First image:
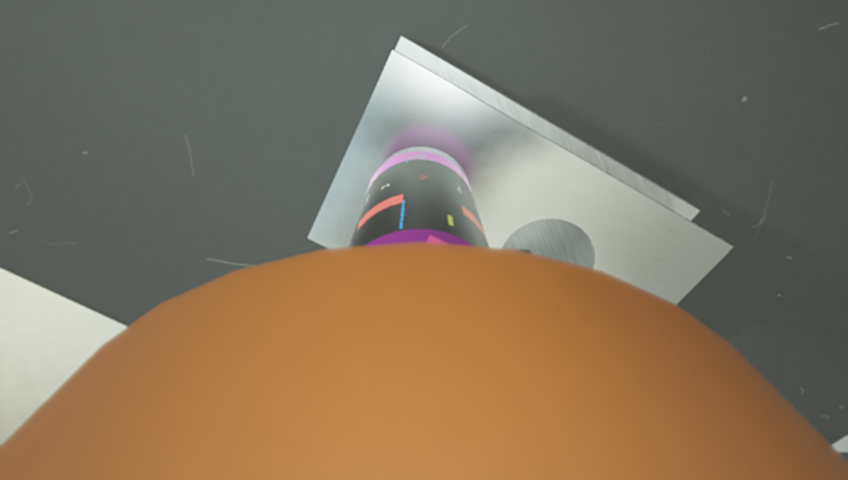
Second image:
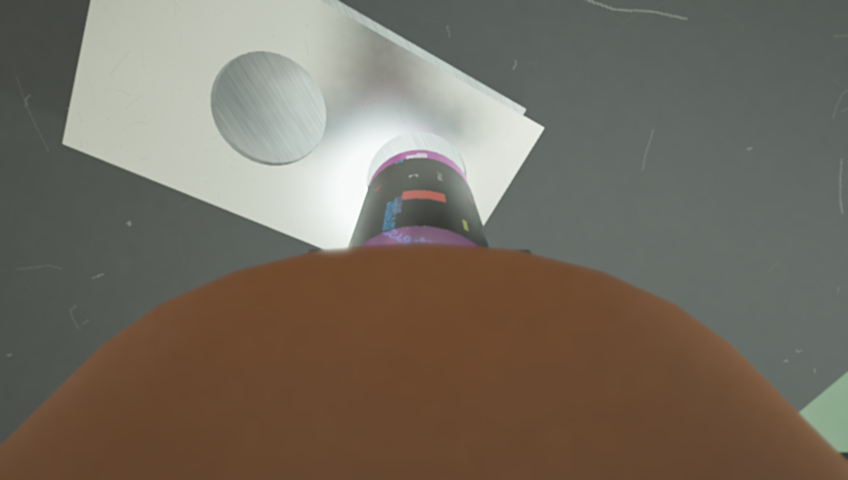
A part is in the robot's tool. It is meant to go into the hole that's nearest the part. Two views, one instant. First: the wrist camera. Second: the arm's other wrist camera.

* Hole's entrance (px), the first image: [421, 196]
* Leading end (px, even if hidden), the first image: [419, 201]
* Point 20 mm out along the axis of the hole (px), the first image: [416, 215]
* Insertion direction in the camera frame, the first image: [0.07, -0.44, 0.90]
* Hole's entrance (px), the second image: [417, 182]
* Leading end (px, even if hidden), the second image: [419, 199]
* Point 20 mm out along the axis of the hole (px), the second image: [421, 200]
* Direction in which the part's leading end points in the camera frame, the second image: [-0.01, -0.44, 0.90]
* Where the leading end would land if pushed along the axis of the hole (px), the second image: [416, 188]
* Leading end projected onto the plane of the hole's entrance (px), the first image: [421, 190]
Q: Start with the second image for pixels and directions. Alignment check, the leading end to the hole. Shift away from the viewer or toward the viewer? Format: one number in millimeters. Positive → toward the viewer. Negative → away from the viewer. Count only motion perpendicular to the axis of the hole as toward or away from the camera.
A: +2.4
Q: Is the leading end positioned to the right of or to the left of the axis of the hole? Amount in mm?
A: 0.8 mm left
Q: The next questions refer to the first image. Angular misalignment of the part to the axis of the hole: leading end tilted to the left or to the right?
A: Left
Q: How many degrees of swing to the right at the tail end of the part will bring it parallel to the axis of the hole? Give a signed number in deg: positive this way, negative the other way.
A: -5
